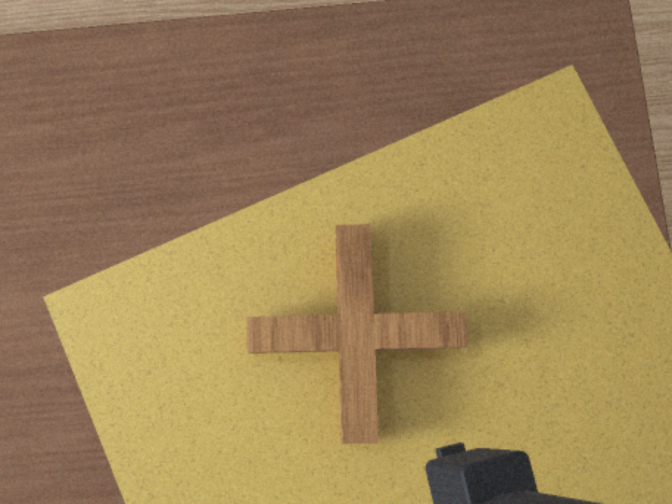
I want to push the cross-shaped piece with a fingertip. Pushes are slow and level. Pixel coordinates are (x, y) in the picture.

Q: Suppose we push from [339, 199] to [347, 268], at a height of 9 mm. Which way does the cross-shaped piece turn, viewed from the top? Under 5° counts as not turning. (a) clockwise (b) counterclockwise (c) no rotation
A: c
